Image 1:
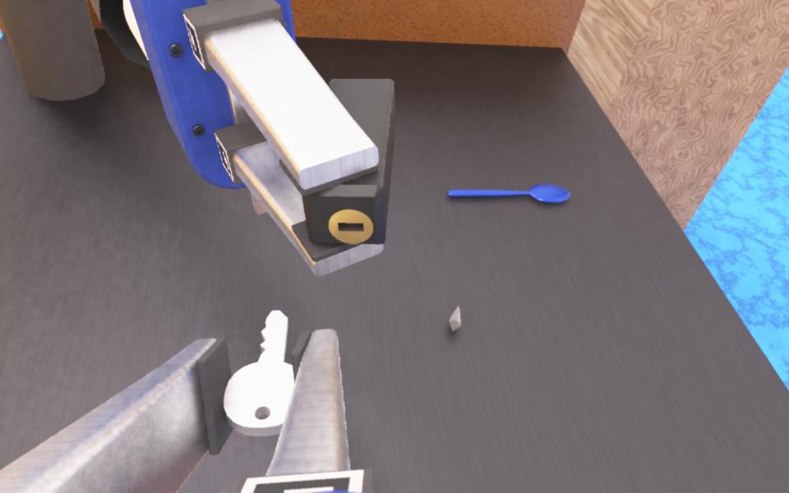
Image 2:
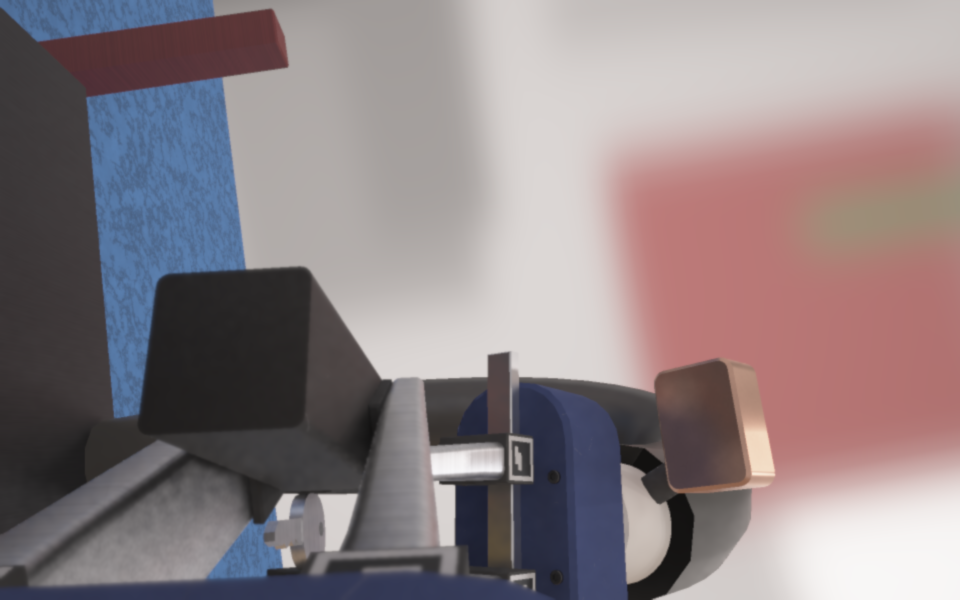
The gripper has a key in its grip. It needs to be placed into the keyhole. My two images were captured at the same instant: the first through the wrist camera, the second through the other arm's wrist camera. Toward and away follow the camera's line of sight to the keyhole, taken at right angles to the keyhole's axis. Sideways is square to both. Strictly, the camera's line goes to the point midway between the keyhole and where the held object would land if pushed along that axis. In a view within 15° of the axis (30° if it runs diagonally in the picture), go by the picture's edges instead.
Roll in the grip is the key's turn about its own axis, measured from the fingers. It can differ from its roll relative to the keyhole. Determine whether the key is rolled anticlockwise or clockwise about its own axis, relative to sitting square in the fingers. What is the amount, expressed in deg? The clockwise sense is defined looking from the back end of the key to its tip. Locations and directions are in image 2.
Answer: 6° clockwise
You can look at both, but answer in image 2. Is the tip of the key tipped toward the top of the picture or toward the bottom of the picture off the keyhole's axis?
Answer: down
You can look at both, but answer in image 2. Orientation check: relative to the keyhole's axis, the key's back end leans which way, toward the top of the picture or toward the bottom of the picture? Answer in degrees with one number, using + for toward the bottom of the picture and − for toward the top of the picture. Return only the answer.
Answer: -7
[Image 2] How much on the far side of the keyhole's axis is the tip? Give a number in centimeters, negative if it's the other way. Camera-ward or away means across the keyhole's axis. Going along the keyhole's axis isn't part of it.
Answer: 0.68
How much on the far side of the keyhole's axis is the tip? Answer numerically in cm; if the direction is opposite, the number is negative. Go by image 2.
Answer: 0.68
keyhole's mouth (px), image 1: (350, 226)
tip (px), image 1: (276, 314)
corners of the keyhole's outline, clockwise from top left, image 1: (337, 222), (363, 222), (364, 231), (338, 230)
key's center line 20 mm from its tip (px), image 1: (269, 369)
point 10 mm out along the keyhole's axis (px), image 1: (347, 250)
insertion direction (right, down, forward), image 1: [0.05, -0.68, 0.74]
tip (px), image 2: (269, 536)
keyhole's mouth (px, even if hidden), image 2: (327, 428)
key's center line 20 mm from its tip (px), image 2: (297, 532)
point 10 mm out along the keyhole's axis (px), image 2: (337, 436)
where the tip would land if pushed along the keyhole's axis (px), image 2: (241, 531)
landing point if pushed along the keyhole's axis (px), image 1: (287, 268)
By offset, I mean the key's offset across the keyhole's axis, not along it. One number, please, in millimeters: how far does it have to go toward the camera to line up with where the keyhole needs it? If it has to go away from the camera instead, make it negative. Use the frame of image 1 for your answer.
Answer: +22.4 mm
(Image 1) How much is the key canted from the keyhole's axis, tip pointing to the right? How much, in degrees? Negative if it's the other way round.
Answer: -5
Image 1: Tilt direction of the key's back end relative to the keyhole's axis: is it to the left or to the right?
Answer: right
